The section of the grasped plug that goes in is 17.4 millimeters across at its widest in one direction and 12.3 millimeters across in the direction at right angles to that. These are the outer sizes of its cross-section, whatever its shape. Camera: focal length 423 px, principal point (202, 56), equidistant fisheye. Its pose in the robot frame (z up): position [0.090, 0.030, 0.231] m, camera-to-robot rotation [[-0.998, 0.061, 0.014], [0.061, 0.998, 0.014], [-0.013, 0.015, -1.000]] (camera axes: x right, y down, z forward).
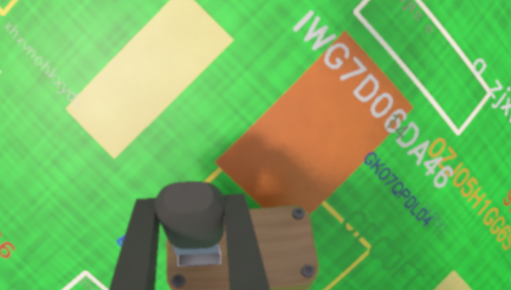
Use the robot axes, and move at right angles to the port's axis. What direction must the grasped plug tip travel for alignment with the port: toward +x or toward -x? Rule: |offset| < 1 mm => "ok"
ok
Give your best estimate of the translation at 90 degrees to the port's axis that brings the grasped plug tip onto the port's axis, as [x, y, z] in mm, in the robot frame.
[-0.3, 0.5, 0.6]
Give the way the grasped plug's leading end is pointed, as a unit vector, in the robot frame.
[0.01, 0.66, -0.75]
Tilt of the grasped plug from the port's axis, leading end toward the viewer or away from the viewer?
Away
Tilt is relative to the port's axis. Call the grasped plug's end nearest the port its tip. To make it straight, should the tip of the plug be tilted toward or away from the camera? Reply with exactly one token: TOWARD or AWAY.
TOWARD
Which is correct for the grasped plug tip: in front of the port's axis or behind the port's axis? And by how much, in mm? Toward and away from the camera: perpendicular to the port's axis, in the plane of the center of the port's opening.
0.8 mm behind
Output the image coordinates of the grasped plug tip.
(196, 240)
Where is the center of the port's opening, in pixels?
(199, 251)
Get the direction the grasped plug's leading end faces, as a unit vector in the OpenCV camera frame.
[0.04, 0.65, 0.76]
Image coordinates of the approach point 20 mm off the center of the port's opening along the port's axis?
(196, 233)
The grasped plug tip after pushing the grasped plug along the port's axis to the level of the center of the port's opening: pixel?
(198, 249)
